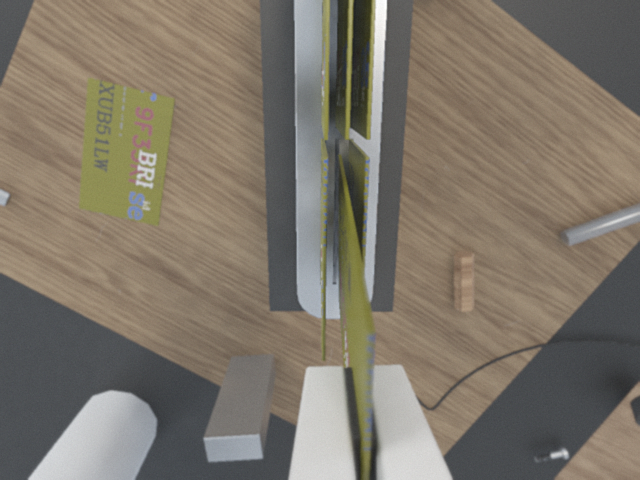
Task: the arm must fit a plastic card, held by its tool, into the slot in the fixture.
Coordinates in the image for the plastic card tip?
(339, 234)

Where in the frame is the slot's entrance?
(335, 215)

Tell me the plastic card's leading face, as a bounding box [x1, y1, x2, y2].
[338, 158, 341, 298]

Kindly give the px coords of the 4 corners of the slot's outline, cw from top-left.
(335, 141), (339, 141), (336, 282), (332, 282)

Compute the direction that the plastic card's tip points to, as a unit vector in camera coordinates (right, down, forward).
[0.00, -0.44, 0.90]

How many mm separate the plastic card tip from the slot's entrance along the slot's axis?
Unclear when looking along the axis: roughly 7 to 23 mm. A look from the side would help.

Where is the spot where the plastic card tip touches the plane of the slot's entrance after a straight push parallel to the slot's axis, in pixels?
(337, 222)

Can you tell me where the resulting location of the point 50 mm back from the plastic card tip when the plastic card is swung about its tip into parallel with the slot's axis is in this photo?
(350, 300)

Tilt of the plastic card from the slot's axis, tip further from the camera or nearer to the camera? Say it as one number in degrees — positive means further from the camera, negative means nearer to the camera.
-8

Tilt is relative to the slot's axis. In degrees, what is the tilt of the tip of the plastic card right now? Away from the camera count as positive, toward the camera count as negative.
-8°

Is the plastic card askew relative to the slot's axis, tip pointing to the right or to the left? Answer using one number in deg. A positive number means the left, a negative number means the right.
-1

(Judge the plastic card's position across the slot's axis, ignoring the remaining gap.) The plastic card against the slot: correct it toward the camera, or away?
toward the camera

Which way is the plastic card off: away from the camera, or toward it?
away

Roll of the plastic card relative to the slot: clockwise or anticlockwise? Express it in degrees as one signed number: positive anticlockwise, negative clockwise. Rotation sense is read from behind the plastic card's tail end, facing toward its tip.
2

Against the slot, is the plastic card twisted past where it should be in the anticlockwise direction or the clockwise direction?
anticlockwise
